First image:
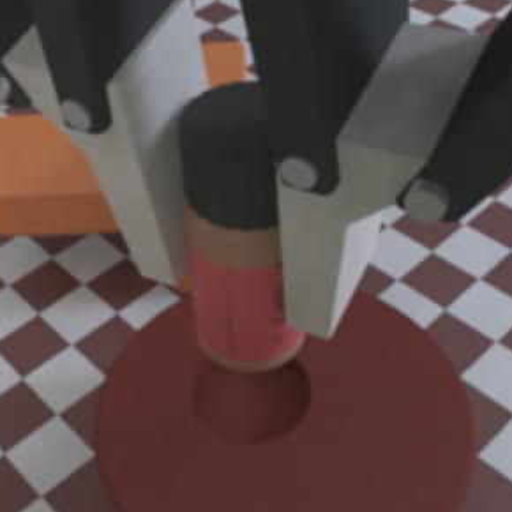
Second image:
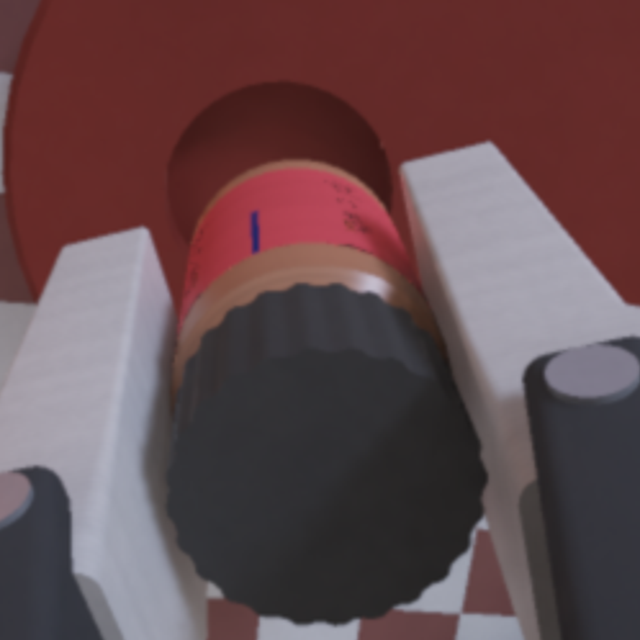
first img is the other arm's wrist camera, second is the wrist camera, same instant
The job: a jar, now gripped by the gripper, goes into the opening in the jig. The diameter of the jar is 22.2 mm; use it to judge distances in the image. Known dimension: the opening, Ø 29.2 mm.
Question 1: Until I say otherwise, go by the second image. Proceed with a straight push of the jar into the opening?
Yes. It's lined up and straight, so guide it straight in.
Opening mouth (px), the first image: (249, 390)
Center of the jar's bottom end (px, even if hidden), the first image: (250, 334)
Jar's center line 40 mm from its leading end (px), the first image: (249, 174)
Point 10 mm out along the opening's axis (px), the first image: (249, 365)
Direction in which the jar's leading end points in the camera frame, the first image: [0.05, 0.57, 0.82]
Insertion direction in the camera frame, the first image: [0.06, 0.57, 0.82]
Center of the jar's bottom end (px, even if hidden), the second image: (293, 256)
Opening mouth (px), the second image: (278, 197)
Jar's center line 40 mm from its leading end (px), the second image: (316, 427)
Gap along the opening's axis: 22.2 mm
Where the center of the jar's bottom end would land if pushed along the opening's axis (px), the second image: (285, 202)
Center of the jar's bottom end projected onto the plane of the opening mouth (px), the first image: (251, 394)
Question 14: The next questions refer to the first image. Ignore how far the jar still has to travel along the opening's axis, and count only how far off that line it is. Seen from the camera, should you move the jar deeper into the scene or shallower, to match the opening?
Deeper
